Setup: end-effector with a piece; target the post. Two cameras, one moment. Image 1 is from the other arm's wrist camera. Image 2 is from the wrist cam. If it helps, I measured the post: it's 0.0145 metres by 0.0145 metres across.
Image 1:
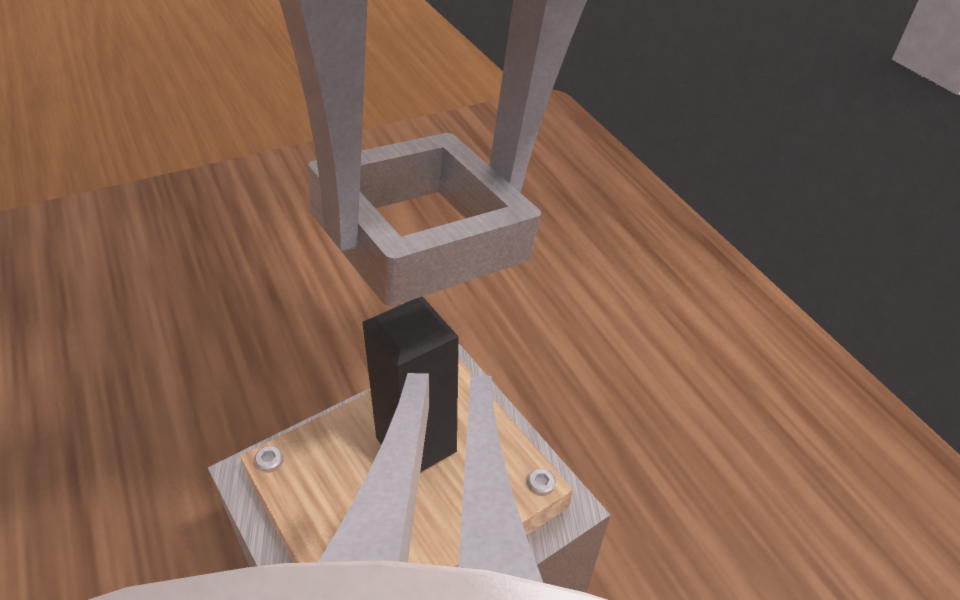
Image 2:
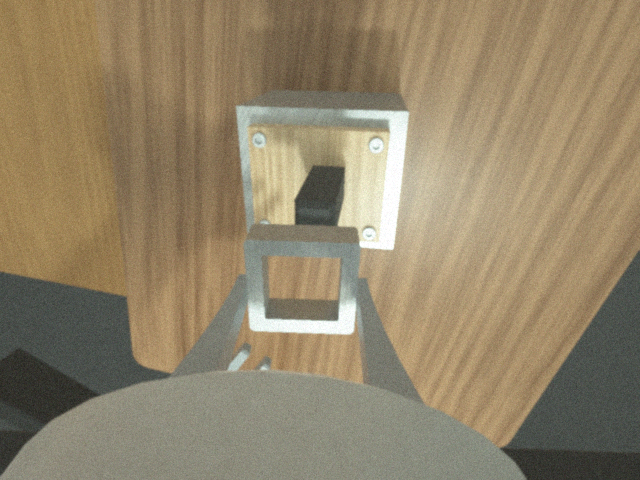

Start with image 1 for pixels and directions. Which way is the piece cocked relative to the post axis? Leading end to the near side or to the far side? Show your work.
If it were straight, the piece would be seen about 50° from end-on
It's seen about 54° from end-on
Its tail end leans 54 - 50 = 4° to the far side, so its leading end points to the near side
So: near side
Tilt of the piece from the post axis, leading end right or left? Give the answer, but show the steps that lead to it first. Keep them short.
Leading end at (419, 234)
10 mm back along its center line: (424, 187)
If it were straight, that would be at (418, 189)
The difference has a component of 6.2 px right
At about 5.89 px/mm, that's 6.2 / 5.89 = 1.1 mm
Its tail end leans asin(1.1 / 10) = 6° that way, so its leading end points left
So: left
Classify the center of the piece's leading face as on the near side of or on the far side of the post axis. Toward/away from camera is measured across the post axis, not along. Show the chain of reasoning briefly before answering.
Image 1: leading end at (419, 234), post at (409, 322)
Image 2: leading end at (303, 270), post at (313, 222)
Let g be the gap along the axis, d the offset away from image 1's camera, and s the offset to the right in image 1
s ≈ 2.6 mm
In image 1 it looks 15.6 mm out along the axis: 0.69 g + 0.73 d - 0.01 s = 15.6
In image 2 it looks 14.1 mm out along the axis: 0.45 g - 0.88 d + 0.18 s = 14.1
Solving: g = 25.3 mm, d = -2.5 mm
So: near side
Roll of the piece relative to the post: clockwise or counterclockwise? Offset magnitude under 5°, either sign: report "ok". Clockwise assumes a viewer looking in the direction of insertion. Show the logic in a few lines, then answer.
Across its leading end, its midline runs from (344, 256) to (487, 215)
Matched to the post, that would run from (344, 257) to (486, 215)
So it's rolled about 1° clockwise
So: ok
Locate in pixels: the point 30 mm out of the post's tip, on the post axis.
(403, 206)
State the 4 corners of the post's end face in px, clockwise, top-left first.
(374, 317), (418, 297), (445, 327), (400, 349)
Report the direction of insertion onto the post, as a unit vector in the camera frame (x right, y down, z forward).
[-0.03, 0.71, 0.71]
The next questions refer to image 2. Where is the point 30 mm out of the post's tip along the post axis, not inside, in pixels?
(297, 267)
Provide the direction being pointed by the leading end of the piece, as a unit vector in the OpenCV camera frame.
[0.02, -0.47, 0.88]
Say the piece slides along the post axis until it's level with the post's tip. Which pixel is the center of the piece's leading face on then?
(316, 231)
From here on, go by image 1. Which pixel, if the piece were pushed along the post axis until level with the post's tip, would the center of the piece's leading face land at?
(423, 331)
